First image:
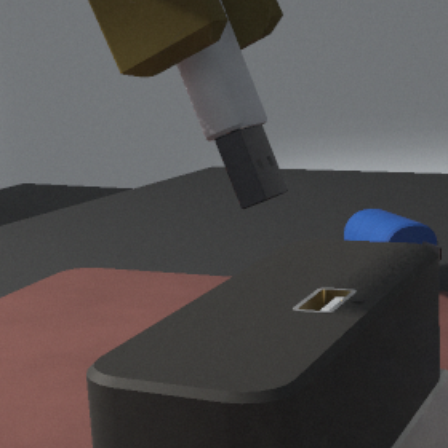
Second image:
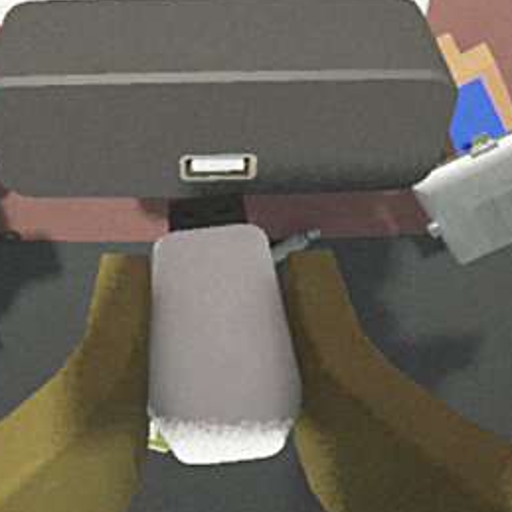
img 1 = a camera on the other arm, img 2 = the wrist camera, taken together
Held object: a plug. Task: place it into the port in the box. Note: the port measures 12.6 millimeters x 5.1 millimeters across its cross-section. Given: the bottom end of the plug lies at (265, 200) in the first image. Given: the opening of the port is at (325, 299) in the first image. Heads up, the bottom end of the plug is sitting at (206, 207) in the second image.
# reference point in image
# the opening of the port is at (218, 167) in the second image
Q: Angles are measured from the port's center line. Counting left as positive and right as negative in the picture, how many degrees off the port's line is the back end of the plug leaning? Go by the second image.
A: -2°

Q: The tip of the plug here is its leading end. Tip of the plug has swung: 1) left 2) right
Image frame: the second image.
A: 1

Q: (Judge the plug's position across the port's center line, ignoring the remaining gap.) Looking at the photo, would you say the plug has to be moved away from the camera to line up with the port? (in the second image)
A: Yes

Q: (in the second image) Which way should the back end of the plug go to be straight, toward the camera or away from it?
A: Away from the camera, by 21°.

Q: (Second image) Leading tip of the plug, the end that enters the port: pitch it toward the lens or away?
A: Toward the lens

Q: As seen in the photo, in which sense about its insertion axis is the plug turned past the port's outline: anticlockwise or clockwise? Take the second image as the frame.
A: anticlockwise

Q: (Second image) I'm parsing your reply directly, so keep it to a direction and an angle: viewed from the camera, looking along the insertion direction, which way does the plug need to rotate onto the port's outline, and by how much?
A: clockwise 5°

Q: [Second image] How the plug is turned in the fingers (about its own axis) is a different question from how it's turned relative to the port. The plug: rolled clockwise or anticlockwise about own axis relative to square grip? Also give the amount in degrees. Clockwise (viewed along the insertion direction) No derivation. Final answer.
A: anticlockwise, 6 degrees
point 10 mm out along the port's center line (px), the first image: (323, 240)
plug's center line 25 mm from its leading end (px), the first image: (209, 56)
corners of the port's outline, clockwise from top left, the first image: (296, 309), (323, 289), (352, 291), (327, 311)
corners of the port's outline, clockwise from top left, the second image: (184, 158), (252, 157), (251, 175), (185, 177)
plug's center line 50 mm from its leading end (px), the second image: (229, 445)
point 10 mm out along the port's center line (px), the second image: (220, 208)
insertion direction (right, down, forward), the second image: [-0.01, -0.67, 0.75]
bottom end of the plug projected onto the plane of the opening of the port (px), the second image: (204, 135)
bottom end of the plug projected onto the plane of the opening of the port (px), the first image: (270, 300)
